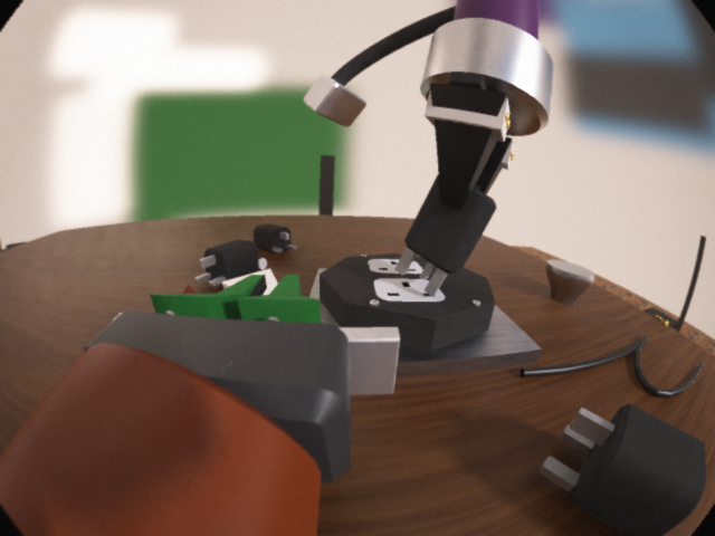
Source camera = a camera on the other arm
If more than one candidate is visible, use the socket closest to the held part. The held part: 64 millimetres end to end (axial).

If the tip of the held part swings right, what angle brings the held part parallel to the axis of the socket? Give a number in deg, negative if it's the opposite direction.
22
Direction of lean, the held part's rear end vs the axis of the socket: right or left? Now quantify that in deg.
Right, 22°
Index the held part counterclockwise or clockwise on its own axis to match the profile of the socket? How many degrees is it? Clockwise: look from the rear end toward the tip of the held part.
Counterclockwise, 37°
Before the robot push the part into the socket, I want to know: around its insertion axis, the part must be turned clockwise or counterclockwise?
Counterclockwise
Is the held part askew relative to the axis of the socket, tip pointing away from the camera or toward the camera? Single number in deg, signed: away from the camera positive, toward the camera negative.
2
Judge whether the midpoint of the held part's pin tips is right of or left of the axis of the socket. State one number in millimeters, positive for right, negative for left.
6.4
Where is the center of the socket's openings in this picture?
[408, 288]
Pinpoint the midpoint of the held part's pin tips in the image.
[419, 279]
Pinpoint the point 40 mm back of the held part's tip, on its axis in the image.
[451, 223]
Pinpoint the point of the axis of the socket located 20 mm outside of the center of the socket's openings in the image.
[411, 257]
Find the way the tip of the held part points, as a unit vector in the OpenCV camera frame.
[-0.40, 0.83, 0.39]
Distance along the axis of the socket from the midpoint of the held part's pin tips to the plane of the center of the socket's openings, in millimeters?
6.2 mm
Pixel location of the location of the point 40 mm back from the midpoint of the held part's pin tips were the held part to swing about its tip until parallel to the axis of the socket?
[426, 215]
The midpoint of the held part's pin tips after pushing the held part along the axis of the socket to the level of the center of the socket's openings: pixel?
[418, 289]
